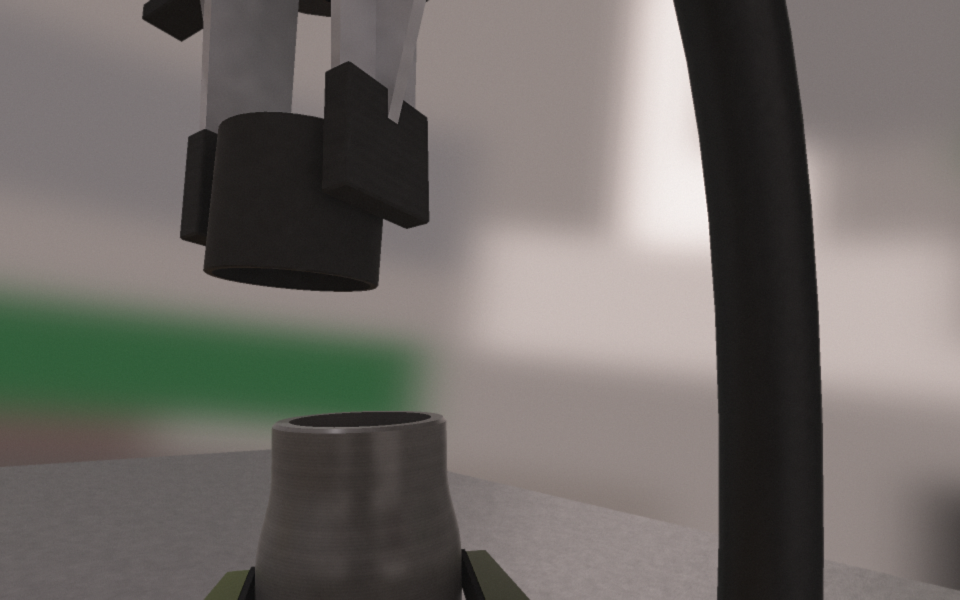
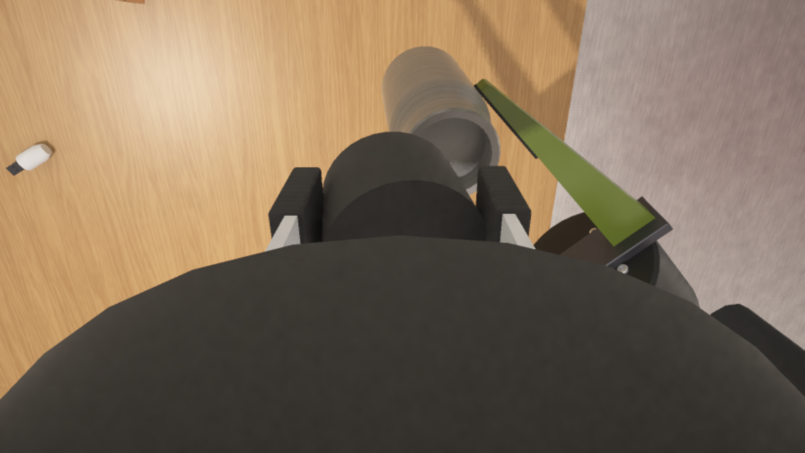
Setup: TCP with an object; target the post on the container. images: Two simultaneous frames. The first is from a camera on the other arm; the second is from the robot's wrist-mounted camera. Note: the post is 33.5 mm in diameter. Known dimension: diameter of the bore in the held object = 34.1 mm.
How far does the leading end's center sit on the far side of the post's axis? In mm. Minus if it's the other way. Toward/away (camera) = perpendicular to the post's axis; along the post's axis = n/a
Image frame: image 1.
17.9
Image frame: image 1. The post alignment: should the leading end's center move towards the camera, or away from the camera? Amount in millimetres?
17.9 mm towards
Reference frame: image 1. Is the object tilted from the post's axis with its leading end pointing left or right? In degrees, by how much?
4 degrees left
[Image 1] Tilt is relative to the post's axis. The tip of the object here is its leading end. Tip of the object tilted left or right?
Left
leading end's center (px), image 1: x=294, y=280
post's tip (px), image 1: x=361, y=418
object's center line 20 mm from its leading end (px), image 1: x=301, y=194
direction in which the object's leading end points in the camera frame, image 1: [-0.05, 0.99, -0.11]
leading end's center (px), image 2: x=390, y=196
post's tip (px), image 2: x=451, y=157
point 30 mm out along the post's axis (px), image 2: x=470, y=201
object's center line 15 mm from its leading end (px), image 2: x=397, y=222
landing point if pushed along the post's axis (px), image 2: x=383, y=152
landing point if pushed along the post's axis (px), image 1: x=292, y=413
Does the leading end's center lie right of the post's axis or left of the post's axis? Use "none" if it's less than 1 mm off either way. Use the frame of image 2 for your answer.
left
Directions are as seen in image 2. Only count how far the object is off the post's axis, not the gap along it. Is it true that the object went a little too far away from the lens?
No
